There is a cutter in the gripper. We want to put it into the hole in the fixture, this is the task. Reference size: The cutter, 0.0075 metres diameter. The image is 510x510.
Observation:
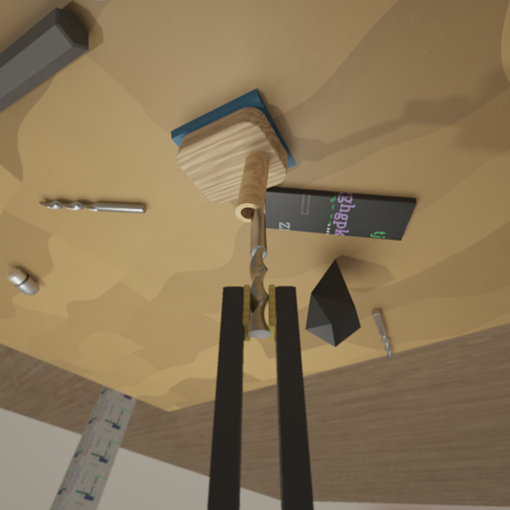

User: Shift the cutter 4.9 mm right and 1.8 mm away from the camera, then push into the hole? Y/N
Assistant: No. That move goes the wrong way. Swing the cutter's tail end 3° left and 24° away from the camera, pivoting on its leading end. Move the cutter 4.9 mm left and 1.8 mm away from the camera. Then slide it straight in.

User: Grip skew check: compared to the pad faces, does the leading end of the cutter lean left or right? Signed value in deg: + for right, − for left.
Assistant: 0
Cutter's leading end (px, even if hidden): (258, 215)
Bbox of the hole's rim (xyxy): [240, 207, 257, 219]
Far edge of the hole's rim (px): (248, 219)
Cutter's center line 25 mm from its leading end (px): (258, 236)
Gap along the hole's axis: 2.3 mm
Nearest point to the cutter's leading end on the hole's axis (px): (248, 216)
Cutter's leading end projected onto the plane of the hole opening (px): (258, 212)
